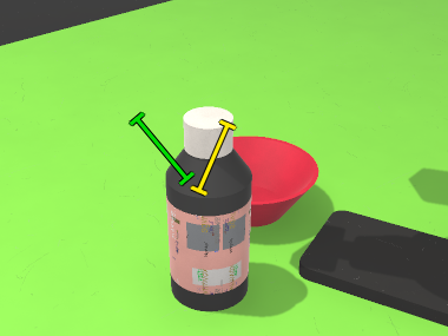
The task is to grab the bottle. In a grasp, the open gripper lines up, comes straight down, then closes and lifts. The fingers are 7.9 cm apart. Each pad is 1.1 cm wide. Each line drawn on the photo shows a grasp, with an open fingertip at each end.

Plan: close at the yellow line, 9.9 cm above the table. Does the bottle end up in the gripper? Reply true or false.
true
